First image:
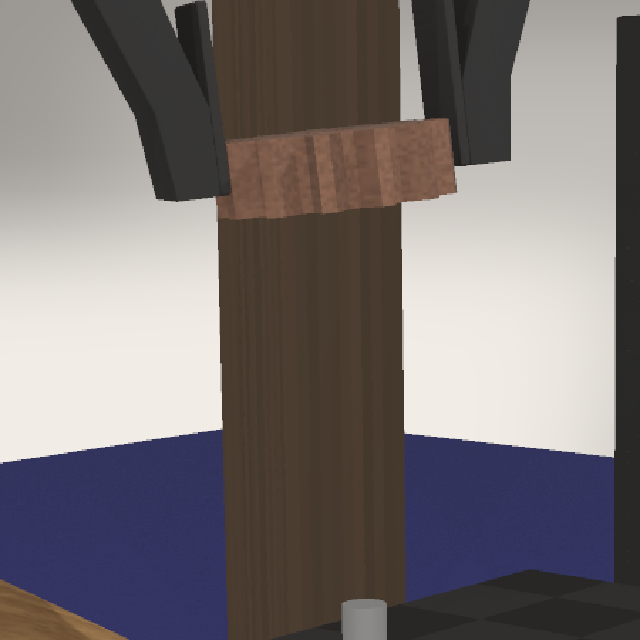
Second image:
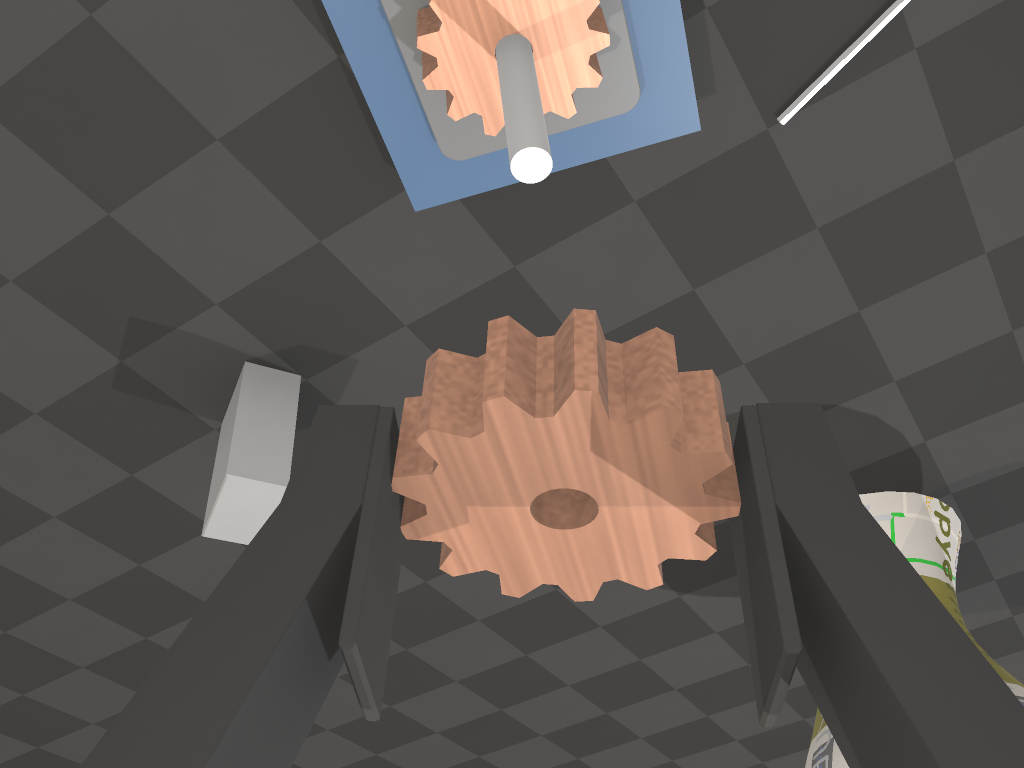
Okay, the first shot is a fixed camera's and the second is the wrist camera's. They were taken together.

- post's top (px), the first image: [364, 603]
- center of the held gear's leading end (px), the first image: [338, 204]
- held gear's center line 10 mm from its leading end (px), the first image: [332, 153]
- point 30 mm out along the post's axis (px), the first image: [362, 455]
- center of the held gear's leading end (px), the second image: [564, 429]
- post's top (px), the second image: [531, 165]
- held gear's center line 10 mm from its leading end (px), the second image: [564, 483]
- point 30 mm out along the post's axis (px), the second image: [545, 255]
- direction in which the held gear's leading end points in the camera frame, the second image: [0.03, -0.72, 0.69]
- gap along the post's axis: 79.2 mm
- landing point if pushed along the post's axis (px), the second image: [520, 137]
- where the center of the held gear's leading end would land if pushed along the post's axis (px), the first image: [344, 597]
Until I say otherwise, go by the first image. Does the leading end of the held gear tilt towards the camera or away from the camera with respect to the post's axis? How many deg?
away, 1.7°
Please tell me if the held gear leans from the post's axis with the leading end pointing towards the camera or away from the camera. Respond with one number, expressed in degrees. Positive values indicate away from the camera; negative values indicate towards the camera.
1.7
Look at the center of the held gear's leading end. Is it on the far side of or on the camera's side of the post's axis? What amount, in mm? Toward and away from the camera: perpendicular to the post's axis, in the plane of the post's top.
far side, 6.0 mm
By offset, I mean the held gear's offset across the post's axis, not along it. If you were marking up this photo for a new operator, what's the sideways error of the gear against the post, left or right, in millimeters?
Left, 3.9 mm
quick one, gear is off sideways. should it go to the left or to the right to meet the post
to the right
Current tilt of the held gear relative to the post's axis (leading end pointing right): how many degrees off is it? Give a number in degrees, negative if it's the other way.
5.9
